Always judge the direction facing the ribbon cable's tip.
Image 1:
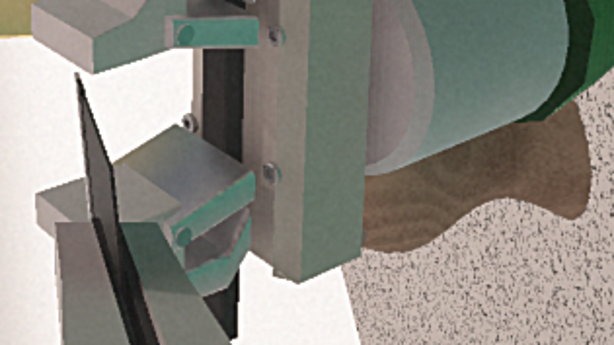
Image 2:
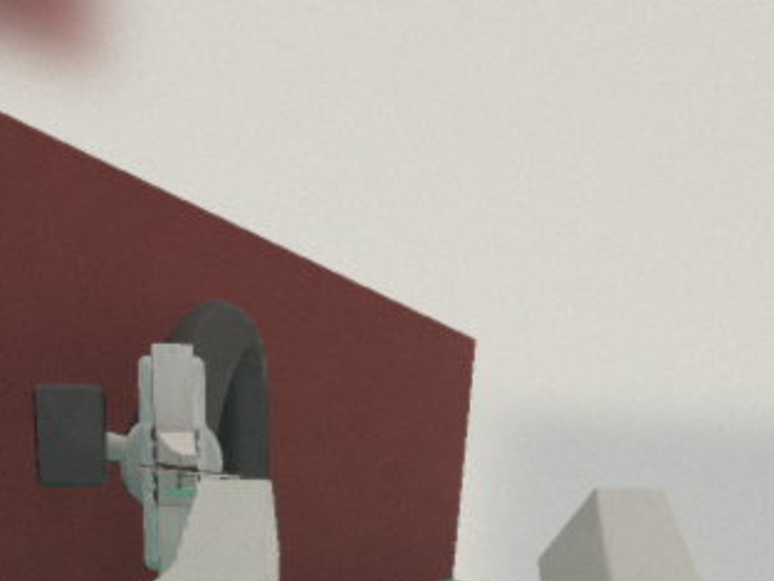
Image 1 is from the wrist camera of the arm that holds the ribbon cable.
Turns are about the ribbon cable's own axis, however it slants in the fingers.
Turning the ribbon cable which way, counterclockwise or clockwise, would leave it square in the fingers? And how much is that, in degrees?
Counterclockwise, 6°
